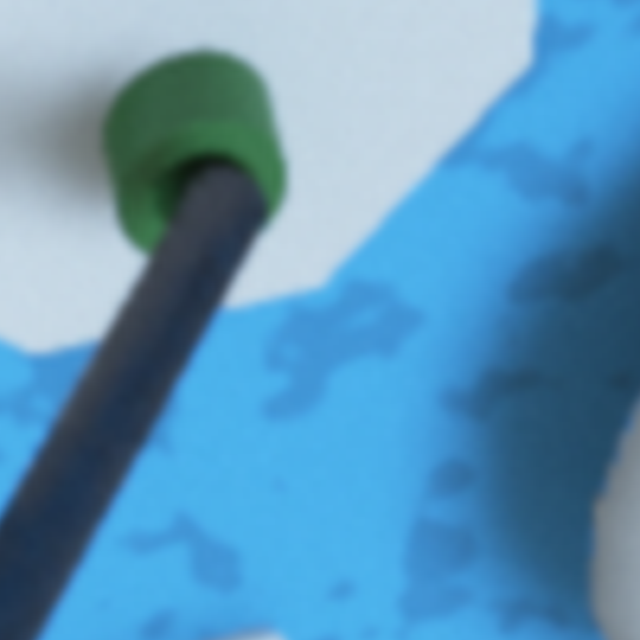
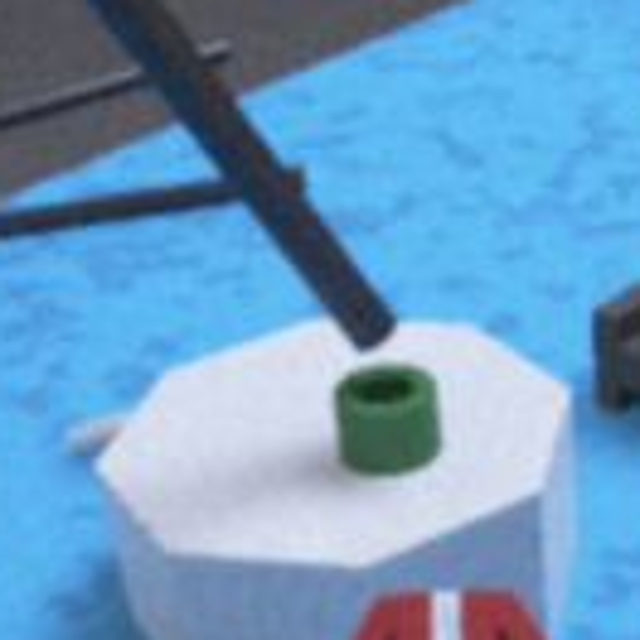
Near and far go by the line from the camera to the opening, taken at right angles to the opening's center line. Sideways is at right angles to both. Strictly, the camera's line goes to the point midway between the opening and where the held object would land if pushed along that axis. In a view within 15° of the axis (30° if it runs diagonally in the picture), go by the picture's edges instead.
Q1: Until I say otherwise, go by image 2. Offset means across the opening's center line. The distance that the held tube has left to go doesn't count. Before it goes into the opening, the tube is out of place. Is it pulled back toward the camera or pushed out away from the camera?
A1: Pushed out
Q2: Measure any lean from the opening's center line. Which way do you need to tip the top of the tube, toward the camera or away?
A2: away
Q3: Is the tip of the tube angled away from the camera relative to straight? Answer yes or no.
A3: yes
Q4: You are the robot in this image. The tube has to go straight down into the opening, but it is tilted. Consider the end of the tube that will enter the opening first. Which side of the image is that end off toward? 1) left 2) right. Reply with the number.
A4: 2
